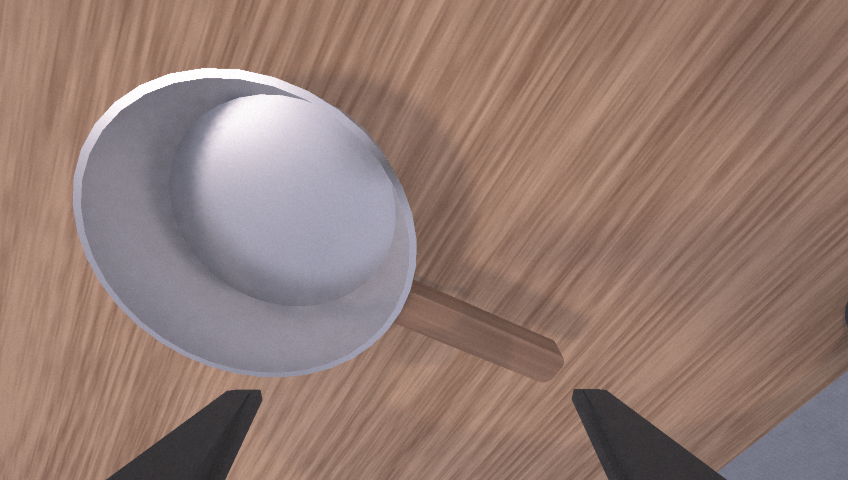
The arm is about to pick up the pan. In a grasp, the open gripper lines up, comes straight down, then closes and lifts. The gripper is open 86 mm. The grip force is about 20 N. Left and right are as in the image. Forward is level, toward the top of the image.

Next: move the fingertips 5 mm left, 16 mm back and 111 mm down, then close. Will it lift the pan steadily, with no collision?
No

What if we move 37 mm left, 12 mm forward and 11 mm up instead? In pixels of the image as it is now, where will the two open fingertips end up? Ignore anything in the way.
[80, 390] and [442, 389]
